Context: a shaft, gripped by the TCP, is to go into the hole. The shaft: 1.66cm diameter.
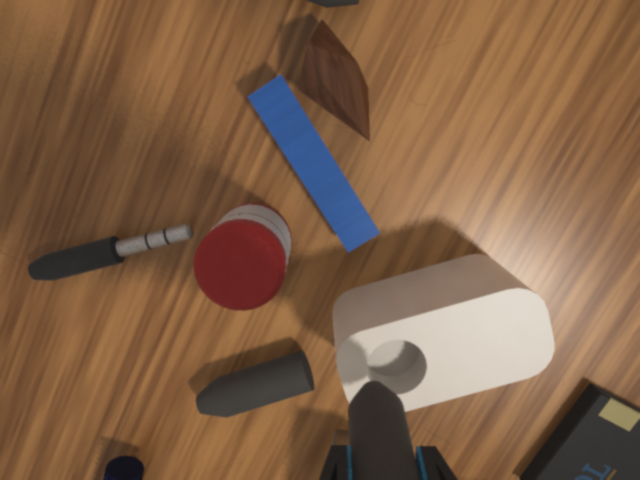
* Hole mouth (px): (396, 367)
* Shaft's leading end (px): (373, 391)
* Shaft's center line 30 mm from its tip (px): (382, 460)
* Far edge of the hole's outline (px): (403, 393)
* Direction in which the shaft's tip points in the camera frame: [0.03, -0.30, 0.95]
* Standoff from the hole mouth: 9.1 mm
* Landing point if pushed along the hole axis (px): (370, 377)

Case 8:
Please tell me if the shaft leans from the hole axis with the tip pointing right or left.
Right

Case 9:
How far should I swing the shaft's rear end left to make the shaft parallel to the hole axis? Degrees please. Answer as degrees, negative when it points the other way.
-3

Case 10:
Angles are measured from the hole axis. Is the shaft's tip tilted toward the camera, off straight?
Yes.

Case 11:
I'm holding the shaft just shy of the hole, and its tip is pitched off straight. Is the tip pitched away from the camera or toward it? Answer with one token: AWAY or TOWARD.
TOWARD

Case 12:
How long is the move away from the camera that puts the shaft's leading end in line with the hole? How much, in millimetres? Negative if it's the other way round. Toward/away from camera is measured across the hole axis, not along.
-1.1
